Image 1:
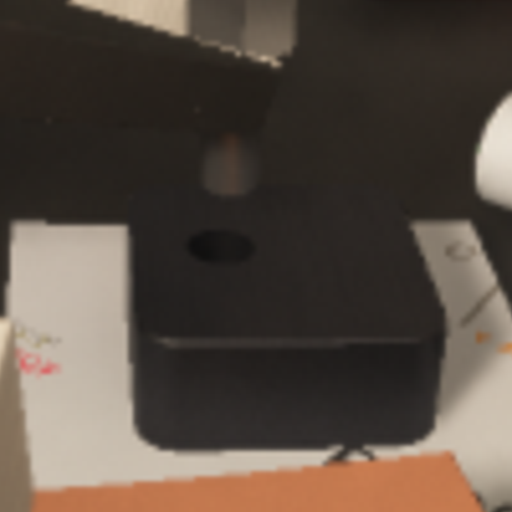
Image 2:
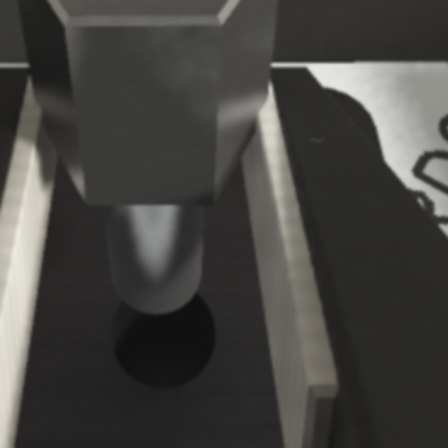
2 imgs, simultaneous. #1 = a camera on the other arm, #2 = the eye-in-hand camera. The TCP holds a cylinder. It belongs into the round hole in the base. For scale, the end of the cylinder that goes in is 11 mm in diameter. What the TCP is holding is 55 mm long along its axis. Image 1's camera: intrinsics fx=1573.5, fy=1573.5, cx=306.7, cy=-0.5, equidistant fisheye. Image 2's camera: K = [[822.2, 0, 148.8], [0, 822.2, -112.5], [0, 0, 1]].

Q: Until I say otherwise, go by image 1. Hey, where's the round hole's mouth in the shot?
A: (220, 246)
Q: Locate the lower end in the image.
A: (228, 186)
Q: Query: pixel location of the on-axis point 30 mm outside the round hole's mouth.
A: (227, 110)
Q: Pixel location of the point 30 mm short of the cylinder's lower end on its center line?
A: (236, 45)
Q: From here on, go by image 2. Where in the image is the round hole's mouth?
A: (163, 331)
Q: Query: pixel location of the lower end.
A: (156, 272)
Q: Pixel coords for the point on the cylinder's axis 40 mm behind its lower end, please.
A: (149, 53)
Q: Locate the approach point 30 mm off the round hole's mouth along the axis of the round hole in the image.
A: (160, 204)
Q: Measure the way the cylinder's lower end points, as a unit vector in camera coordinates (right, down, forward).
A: [0.02, 0.79, 0.61]
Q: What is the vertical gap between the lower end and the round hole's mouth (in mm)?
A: 13 mm
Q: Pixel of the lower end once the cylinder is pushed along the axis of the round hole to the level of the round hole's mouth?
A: (158, 323)
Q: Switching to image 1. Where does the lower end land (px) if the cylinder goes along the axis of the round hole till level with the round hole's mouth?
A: (225, 245)
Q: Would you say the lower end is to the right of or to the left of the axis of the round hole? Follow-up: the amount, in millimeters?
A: Right, 1 mm
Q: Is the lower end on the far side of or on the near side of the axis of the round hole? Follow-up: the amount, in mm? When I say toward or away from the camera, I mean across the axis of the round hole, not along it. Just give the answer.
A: Far side, 1 mm
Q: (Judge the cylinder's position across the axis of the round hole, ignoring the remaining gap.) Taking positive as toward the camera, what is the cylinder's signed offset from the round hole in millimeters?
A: -1 mm
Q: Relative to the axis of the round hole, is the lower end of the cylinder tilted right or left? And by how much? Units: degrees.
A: 0 degrees
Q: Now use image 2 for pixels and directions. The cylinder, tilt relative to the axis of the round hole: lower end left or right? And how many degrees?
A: 0 degrees
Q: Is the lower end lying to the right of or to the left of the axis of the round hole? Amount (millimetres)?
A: Left, 1 mm
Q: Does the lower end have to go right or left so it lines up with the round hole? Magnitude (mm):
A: Right, 1 mm
